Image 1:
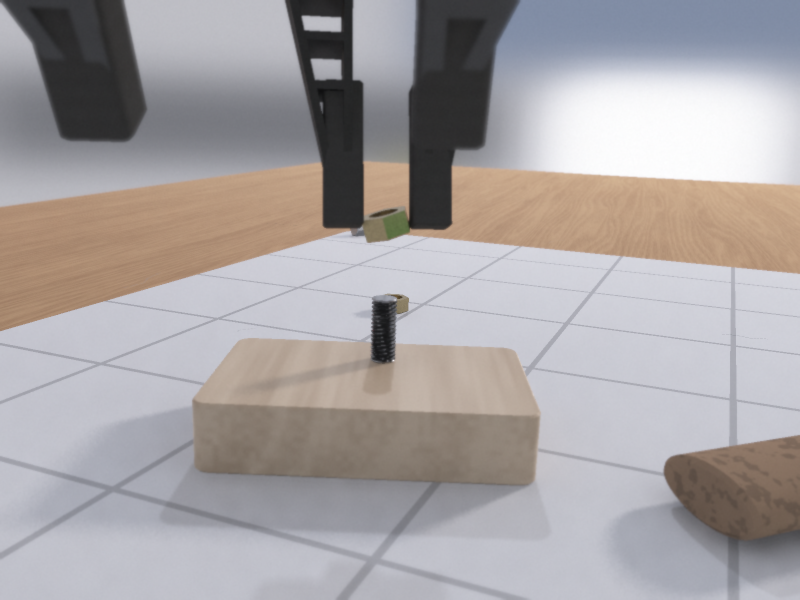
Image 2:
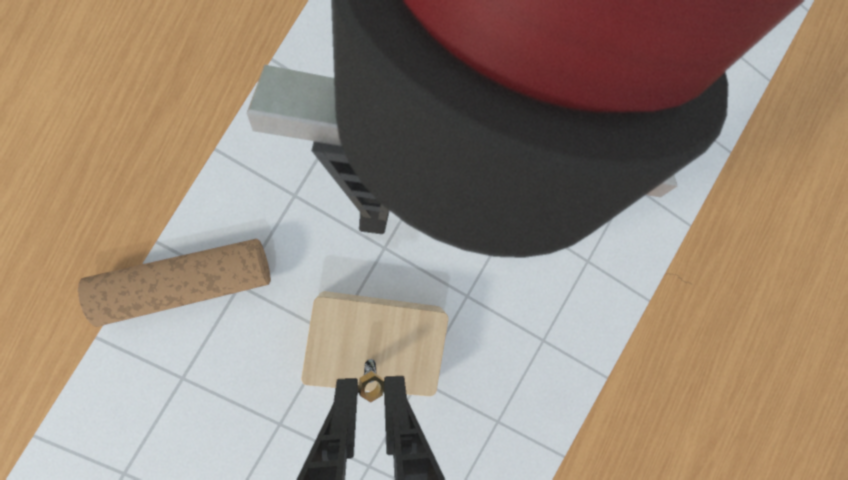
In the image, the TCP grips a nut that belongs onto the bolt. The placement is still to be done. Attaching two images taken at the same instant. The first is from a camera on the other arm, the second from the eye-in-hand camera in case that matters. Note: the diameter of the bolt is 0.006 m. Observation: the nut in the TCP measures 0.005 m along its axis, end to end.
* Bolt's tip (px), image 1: (384,297)
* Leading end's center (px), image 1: (389,235)
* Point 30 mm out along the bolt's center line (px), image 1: (388,164)
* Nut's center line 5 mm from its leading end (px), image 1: (383,213)
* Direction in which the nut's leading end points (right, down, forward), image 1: [0.24, 0.93, 0.27]
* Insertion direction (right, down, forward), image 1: [-0.03, 0.97, 0.24]
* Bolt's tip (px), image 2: (370,377)
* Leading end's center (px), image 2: (369,384)
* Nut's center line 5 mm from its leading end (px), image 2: (372,389)
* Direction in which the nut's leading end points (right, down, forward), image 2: [-0.42, -0.03, 0.91]
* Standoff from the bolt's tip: 15 mm
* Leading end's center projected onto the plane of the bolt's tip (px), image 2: (369,369)
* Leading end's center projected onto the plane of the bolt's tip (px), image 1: (387,301)

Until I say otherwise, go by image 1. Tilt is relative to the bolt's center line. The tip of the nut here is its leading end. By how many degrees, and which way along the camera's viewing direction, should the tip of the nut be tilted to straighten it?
2° toward the camera

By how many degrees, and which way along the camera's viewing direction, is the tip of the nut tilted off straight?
2° away from the camera

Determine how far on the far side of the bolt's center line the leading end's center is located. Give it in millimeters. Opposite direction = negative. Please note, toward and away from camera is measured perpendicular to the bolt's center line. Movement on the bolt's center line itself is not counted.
-3

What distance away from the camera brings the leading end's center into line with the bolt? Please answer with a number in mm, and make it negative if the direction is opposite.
3

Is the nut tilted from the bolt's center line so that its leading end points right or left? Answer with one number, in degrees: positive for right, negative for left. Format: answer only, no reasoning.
16
